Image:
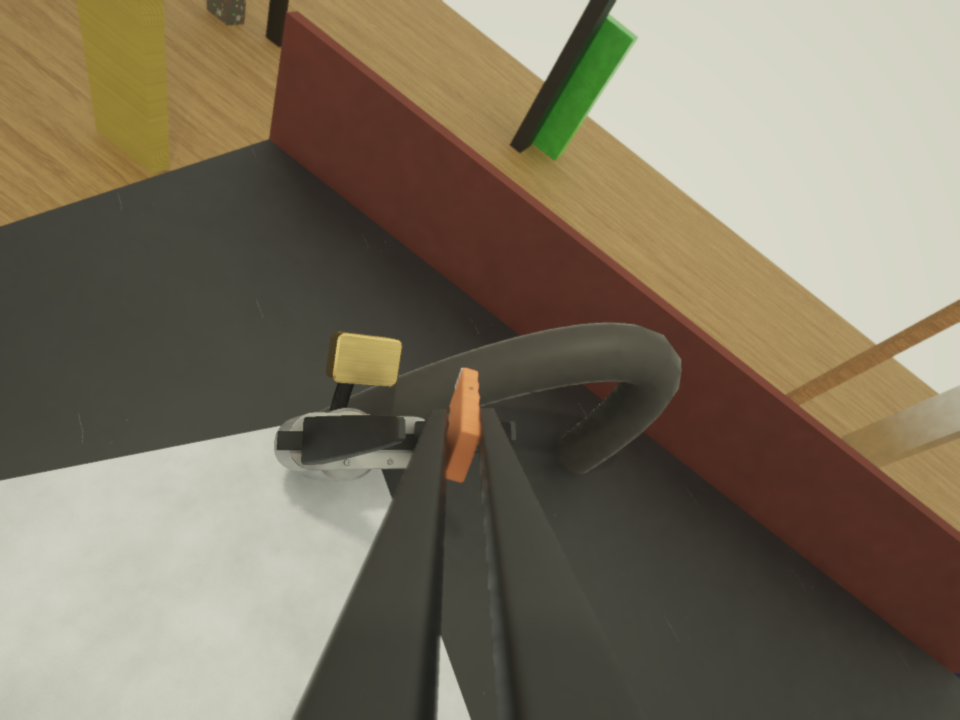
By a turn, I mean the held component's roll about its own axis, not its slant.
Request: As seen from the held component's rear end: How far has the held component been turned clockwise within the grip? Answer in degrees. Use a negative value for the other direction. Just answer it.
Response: 19
